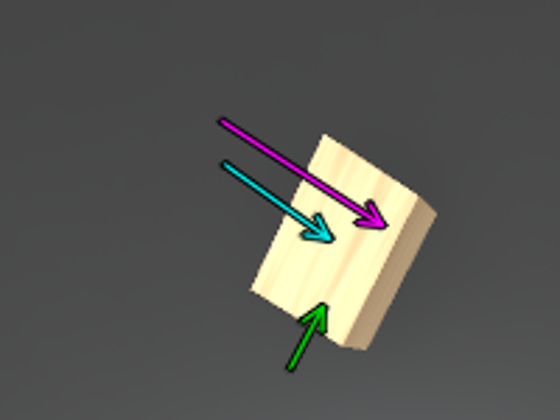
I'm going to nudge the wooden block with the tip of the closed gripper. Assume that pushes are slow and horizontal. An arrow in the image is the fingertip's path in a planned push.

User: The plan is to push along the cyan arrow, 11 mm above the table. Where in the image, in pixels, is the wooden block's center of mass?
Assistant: (346, 250)

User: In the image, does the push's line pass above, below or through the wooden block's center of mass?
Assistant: Through it

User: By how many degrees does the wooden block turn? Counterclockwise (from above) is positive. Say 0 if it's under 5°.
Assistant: 0
